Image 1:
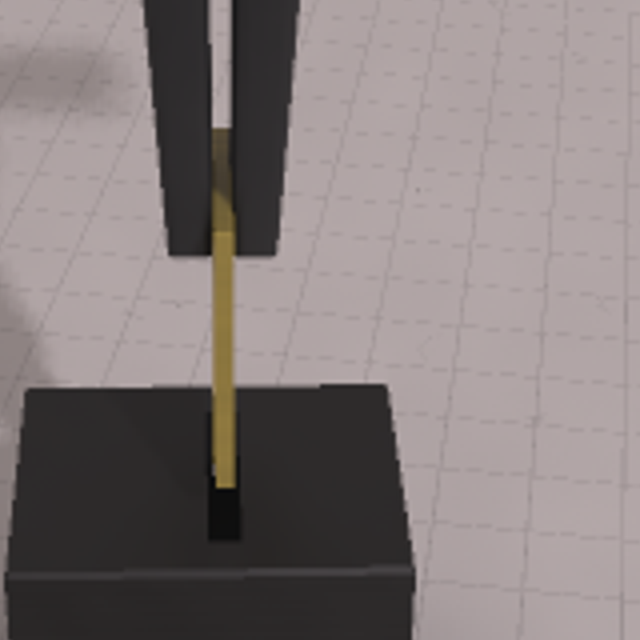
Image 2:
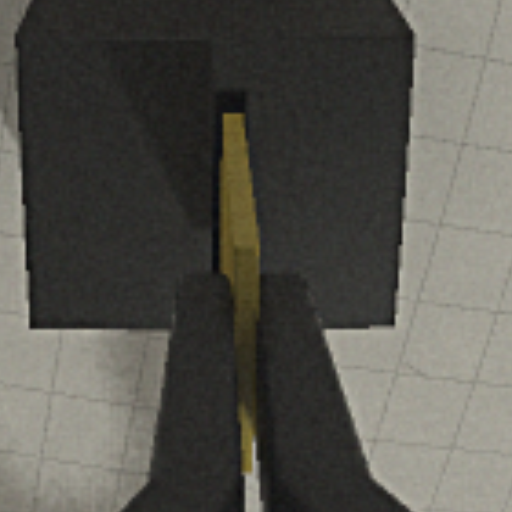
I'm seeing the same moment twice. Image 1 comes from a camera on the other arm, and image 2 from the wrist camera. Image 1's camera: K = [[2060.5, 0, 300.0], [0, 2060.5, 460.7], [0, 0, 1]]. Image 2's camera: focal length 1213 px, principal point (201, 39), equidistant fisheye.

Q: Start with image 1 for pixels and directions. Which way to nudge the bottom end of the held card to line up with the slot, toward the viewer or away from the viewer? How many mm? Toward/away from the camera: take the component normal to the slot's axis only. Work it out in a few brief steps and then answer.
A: Image 1: leading end at (222, 427), slot at (223, 474)
Image 2: leading end at (230, 213), slot at (228, 195)
Let g be the gap along the axis, d the offset away from image 1's camera, and s the offset to the right in image 1
s ≈ 0.0 mm
In image 1 it looks 5.4 mm out along the axis: 0.81 g + 0.58 d = 5.4
In image 2 it looks 2.1 mm out along the axis: 0.4 g - 0.91 d + 0.1 s = 2.1
Solving: g = 6.3 mm, d = 0.5 mm
So: toward, 0.5 mm

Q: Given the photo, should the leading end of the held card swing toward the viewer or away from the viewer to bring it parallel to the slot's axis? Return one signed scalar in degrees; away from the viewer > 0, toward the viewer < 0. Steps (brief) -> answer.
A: If it were straight, the held card would be seen about 56° from end-on
It's seen about 55° from end-on
Its rear end leans 56 - 55 = 1° toward the viewer, so its leading end points away from the viewer
So: -1

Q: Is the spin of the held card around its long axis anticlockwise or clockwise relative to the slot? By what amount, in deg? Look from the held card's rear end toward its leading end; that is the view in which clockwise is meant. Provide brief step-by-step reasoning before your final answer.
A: Across its leading end, its midline runs from (213, 427) to (232, 426)
Matched to the slot, that would run from (213, 427) to (232, 426)
So it's rolled about 0°
So: 0°
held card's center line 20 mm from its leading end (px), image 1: (222, 276)
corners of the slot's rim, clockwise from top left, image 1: (205, 412), (237, 412), (242, 541), (208, 541)
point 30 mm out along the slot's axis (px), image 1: (222, 248)
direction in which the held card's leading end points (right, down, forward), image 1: [-0.02, 0.81, 0.58]
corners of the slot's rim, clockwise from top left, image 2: (213, 90), (247, 90), (243, 292), (211, 292)
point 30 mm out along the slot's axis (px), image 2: (239, 323)
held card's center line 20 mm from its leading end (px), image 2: (238, 300)
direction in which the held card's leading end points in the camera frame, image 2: [-0.01, -0.28, 0.96]
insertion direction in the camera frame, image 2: [-0.01, -0.28, 0.96]
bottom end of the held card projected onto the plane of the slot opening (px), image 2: (228, 191)
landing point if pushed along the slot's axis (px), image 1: (223, 471)

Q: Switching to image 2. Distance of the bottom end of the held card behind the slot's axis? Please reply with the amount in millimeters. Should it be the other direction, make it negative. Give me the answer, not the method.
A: -0.5
